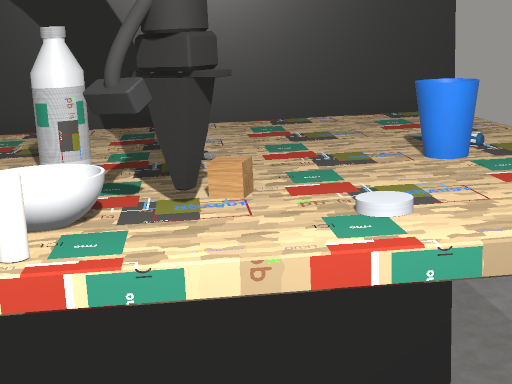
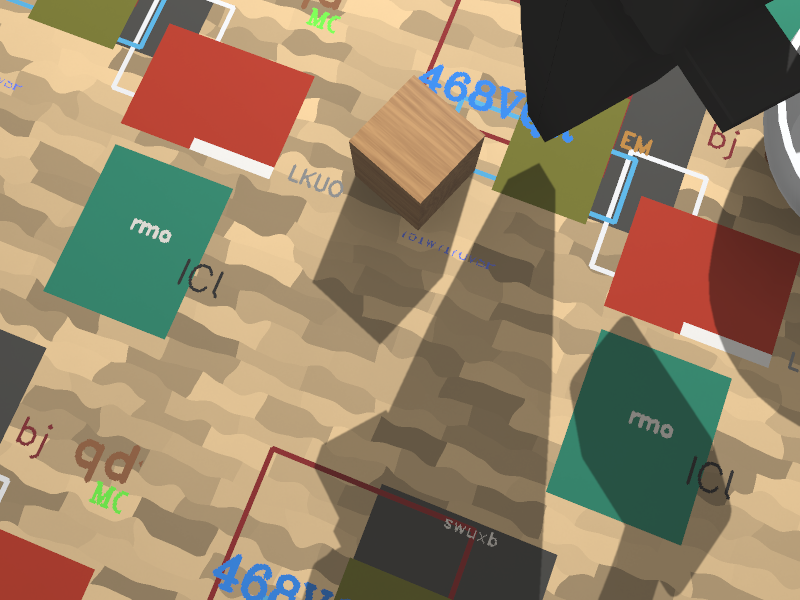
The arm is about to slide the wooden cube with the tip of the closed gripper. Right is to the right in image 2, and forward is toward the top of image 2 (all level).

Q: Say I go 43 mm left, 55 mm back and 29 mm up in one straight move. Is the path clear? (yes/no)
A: yes
